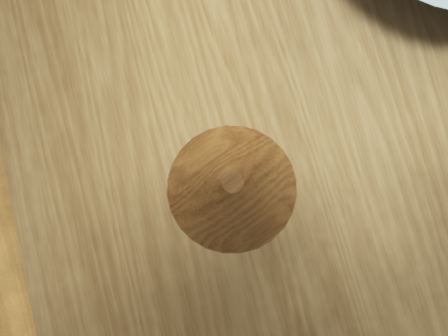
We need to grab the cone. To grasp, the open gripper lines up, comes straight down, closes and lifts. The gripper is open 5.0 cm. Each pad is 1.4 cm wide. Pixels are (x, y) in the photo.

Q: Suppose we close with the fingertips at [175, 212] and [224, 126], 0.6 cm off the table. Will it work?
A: No
